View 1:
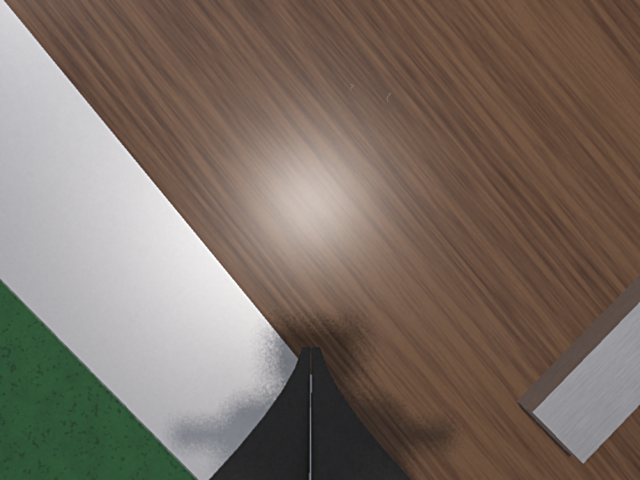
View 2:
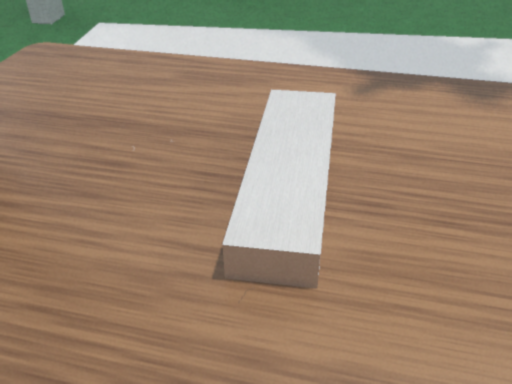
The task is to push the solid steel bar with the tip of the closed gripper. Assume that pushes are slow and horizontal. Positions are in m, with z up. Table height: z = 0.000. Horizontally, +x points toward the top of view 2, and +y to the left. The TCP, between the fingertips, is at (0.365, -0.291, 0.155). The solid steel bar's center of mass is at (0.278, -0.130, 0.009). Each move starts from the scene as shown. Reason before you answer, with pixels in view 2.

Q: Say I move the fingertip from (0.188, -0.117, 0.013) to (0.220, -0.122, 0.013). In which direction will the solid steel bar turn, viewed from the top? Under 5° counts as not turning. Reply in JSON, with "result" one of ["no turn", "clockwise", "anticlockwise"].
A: Center of mass: (289, 169)
Path: (266, 301) to (277, 241)
Looking along the push, its line passes 0.001 m right of the center of mass.
That leaves almost no lever to turn it.
Answer: {"result": "no turn"}

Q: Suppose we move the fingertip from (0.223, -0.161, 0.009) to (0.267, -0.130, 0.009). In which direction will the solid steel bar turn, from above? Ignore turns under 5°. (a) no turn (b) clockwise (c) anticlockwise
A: Center of mass: (289, 169)
Path: (369, 243) to (290, 183)
Looking along the push, its line passes 0.006 m left of the center of mass.
Pushing on the left turns it clockwise.
Answer: b

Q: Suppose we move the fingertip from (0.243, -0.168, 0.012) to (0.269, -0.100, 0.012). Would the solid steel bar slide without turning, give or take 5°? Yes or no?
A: Center of mass: (289, 169)
Path: (378, 208) to (227, 177)
Looking along the push, its line passes 0.019 m left of the center of mass.
Pushing on the left turns it clockwise.
Answer: No

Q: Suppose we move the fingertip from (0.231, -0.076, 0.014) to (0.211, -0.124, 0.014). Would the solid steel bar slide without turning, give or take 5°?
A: Center of mass: (289, 169)
Path: (167, 224) to (283, 256)
Looking along the push, its line passes 0.064 m right of the center of mass.
Pushing on the right turns it counterclockwise.
Answer: No.
